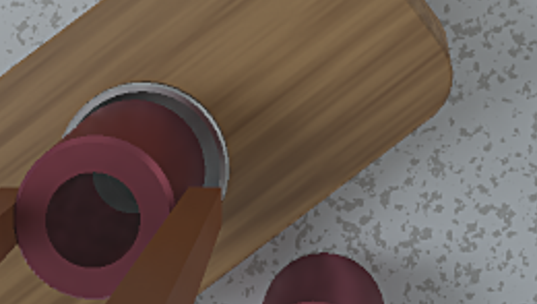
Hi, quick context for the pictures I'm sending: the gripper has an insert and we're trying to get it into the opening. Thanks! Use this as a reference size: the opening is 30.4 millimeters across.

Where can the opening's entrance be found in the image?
[141, 170]
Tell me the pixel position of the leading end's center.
[133, 171]
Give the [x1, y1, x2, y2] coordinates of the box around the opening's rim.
[62, 91, 220, 249]
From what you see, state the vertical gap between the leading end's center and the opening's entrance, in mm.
1
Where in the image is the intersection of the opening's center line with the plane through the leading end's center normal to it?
[139, 172]
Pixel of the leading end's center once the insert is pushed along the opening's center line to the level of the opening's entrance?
[135, 169]
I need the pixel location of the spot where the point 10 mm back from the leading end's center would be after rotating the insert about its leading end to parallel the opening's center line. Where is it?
[113, 195]
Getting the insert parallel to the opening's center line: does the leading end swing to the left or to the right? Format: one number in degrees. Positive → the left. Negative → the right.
0
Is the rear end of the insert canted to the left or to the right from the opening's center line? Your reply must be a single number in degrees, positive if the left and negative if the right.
0
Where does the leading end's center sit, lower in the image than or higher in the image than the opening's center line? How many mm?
0 mm
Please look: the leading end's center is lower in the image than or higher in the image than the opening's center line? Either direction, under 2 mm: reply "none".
none
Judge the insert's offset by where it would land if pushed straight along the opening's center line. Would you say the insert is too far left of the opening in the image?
Yes
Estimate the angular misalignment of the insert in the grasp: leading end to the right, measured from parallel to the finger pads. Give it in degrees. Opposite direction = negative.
0
